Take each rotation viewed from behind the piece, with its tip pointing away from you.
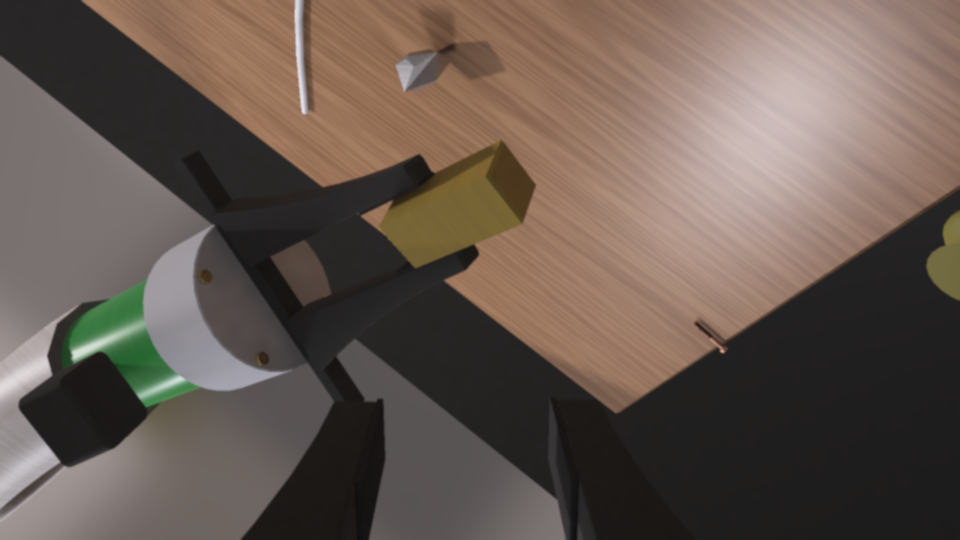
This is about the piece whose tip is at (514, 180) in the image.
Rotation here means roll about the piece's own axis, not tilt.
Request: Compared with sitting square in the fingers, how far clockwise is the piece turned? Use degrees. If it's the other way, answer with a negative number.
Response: +15
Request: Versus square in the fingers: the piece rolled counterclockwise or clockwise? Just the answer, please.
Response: Clockwise
